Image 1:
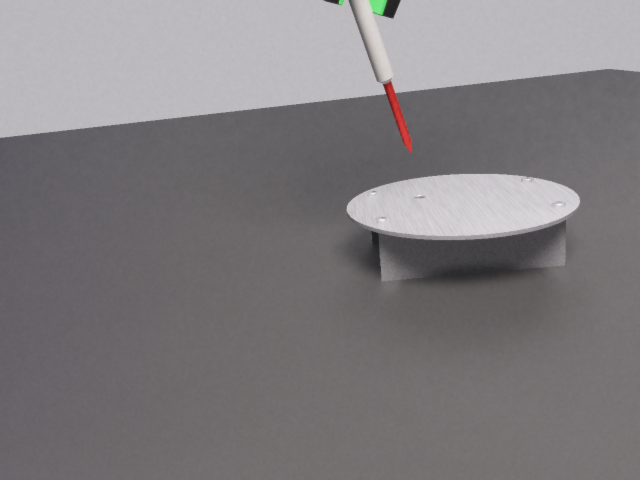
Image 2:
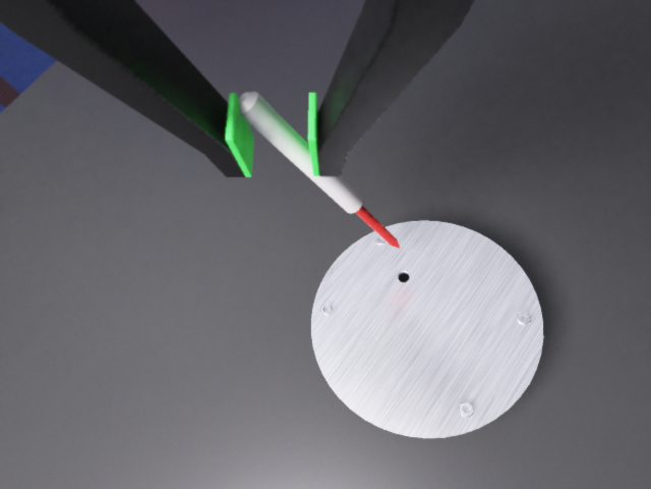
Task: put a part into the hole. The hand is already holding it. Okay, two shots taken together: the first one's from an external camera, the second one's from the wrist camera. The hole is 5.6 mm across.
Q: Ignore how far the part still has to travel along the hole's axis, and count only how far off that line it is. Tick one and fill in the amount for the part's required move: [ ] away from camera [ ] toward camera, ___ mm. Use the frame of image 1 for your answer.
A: Toward camera, 3.6 mm
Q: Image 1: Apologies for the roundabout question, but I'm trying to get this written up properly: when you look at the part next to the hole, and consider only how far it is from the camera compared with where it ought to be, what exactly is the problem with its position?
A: It's too far from the camera
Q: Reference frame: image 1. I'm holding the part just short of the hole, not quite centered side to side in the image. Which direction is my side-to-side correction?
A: Rightward.
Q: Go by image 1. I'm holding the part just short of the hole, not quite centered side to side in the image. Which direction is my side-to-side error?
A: Leftward.
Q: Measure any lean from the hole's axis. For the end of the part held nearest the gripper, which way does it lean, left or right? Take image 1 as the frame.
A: left
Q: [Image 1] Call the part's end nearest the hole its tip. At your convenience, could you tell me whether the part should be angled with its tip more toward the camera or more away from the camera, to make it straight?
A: Toward
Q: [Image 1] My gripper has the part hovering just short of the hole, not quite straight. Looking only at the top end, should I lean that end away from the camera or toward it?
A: Away from the camera.
